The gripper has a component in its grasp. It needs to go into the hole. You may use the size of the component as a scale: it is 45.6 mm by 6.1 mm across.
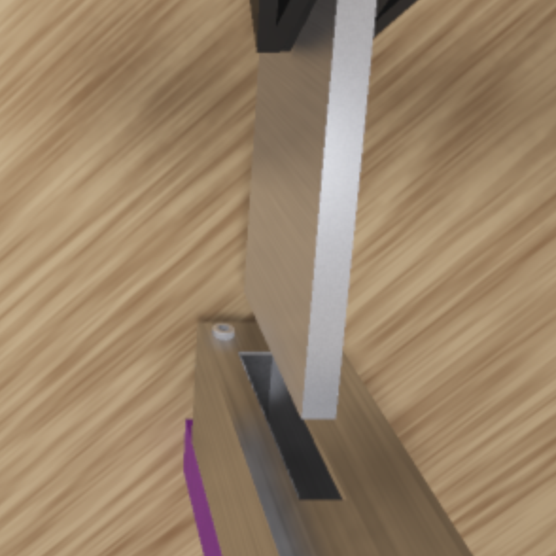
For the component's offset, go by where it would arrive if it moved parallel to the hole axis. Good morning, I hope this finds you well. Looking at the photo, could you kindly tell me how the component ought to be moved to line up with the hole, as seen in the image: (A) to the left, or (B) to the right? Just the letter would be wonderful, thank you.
B

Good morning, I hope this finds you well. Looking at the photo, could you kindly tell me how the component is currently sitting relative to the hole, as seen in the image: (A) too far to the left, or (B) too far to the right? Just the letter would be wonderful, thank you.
A

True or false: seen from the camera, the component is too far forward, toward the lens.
True

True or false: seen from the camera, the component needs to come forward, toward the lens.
False

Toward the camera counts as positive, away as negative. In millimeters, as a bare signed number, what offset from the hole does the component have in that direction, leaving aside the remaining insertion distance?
2.3
